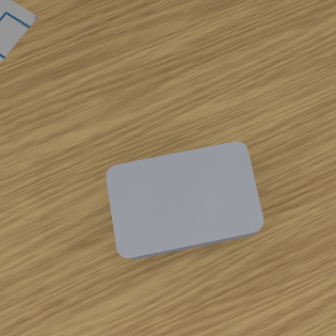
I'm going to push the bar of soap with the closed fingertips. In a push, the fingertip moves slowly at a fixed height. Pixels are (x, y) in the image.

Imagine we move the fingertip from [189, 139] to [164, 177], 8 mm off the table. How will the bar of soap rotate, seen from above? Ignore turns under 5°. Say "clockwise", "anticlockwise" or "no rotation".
anticlockwise
